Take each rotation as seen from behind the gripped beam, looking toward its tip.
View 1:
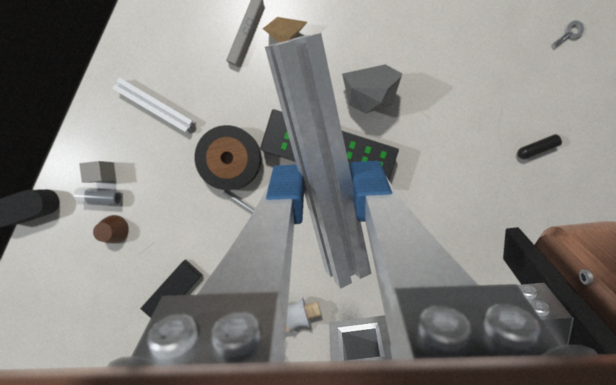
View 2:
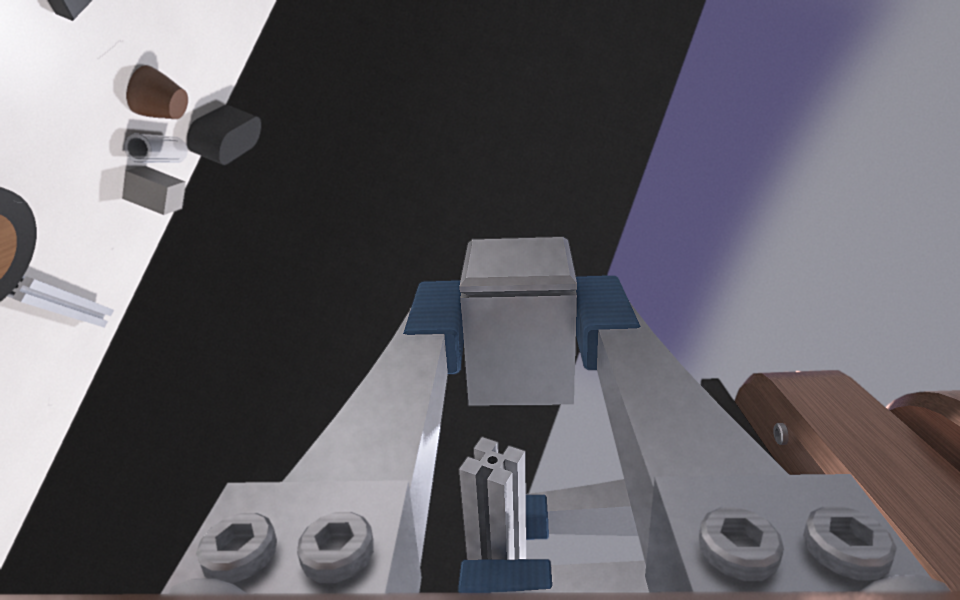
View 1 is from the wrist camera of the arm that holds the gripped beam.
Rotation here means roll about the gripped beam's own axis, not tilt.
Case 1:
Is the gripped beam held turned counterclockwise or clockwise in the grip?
counterclockwise
